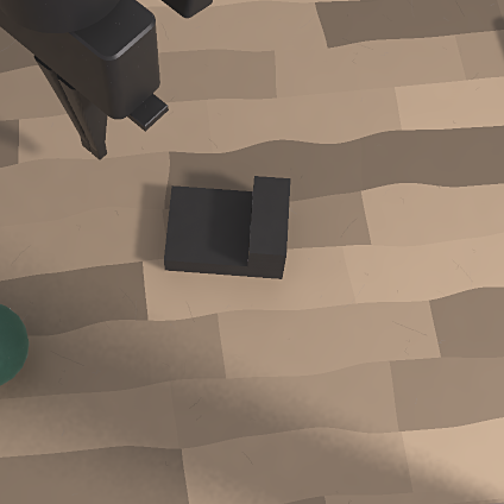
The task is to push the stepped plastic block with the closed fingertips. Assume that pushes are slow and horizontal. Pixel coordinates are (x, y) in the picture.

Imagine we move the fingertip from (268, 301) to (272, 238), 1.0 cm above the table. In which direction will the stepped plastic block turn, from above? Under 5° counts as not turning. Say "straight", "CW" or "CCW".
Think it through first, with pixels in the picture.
In the picture, it goes mostly up.
The center of mass is at (238, 229).
The push's line passes right of the center of mass.
Pushing up, right of the center of mass, turns it counterclockwise.
Answer: CCW
